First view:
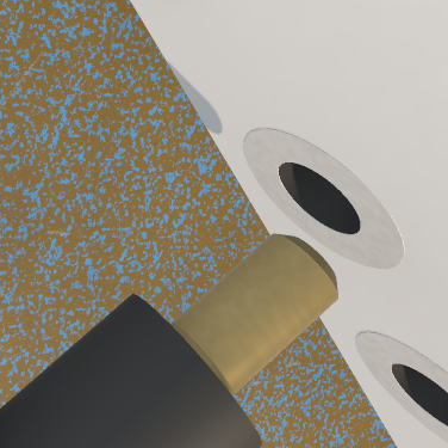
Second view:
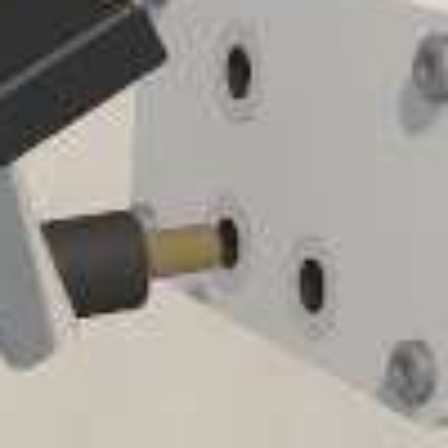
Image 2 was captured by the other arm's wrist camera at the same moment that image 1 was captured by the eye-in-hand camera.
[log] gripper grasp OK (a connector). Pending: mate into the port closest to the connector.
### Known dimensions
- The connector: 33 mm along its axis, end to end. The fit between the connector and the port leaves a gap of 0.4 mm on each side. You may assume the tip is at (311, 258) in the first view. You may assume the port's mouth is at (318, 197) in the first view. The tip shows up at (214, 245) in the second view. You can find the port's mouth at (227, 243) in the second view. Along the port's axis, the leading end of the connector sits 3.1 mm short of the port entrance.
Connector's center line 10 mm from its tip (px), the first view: (203, 356)
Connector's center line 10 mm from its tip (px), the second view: (136, 258)
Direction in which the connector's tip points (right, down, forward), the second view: [0.88, -0.16, 0.45]
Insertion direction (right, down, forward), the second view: [0.89, -0.06, 0.46]
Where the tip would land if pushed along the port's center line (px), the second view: (238, 244)
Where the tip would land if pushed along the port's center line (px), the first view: (341, 228)

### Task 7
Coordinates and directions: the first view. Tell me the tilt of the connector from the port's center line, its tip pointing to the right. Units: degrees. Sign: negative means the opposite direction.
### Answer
+3

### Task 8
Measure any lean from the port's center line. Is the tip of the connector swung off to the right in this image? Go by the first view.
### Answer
Yes.

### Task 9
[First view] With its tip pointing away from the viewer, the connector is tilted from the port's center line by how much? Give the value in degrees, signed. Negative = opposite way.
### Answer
-4

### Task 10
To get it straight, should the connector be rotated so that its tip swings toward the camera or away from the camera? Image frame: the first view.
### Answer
Away from the camera

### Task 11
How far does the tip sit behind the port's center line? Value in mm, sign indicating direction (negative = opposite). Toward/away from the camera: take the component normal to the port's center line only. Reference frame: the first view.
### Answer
+1

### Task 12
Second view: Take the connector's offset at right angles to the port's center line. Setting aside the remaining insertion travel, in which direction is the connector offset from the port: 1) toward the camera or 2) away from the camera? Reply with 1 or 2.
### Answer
1

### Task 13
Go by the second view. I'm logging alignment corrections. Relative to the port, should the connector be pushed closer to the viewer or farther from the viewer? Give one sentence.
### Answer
It should be pushed farther from the viewer.
